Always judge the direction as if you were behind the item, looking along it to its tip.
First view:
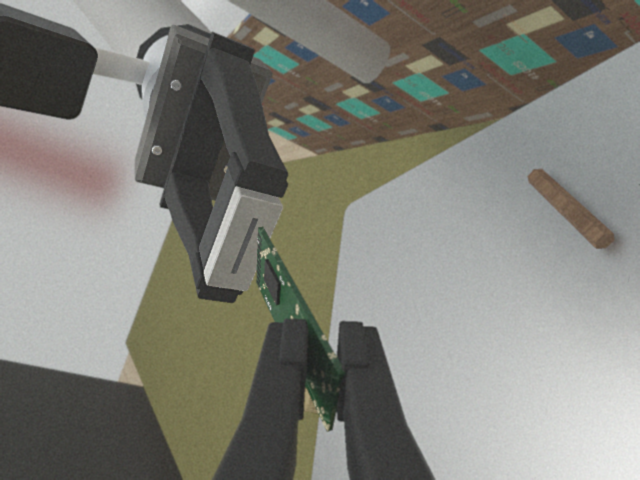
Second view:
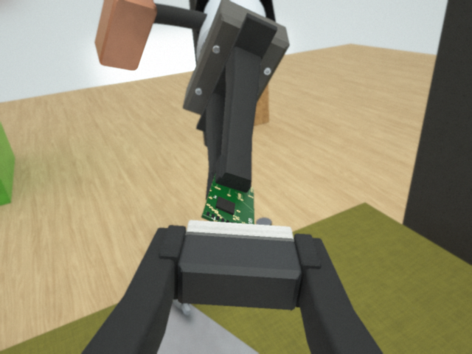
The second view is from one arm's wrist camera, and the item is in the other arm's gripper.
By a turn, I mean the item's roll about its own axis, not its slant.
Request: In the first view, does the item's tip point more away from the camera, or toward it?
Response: Away
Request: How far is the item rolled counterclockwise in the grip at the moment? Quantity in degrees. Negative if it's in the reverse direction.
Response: -3
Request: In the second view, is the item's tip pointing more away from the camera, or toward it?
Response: Toward
